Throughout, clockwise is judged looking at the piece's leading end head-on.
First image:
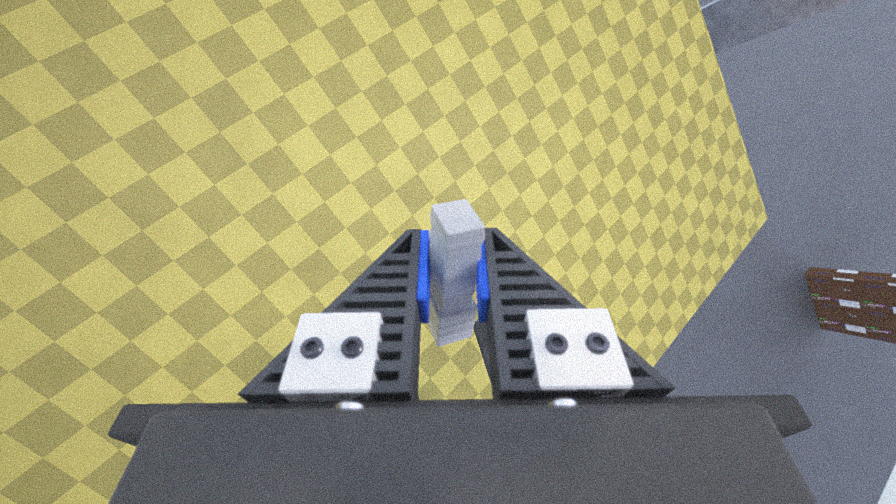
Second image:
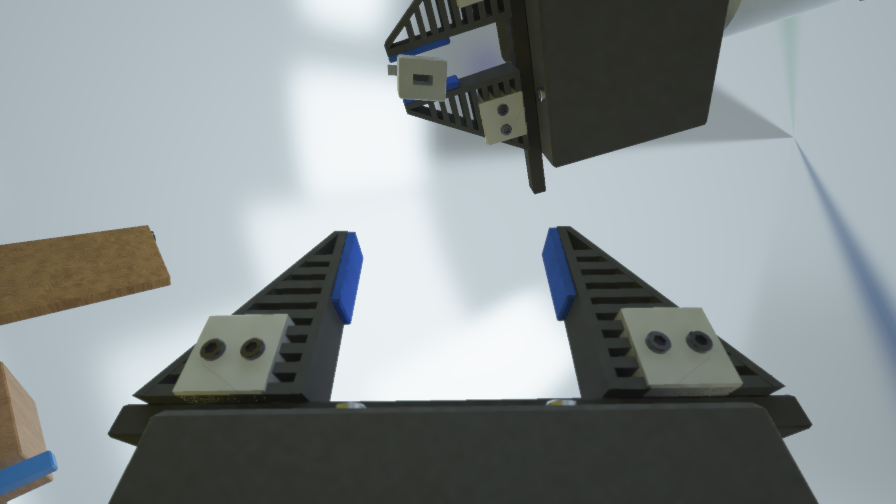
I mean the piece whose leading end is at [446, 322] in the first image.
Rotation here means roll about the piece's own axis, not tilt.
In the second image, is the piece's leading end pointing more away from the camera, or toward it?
Toward
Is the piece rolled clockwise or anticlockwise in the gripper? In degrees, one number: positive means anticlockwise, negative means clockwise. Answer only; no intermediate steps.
-21
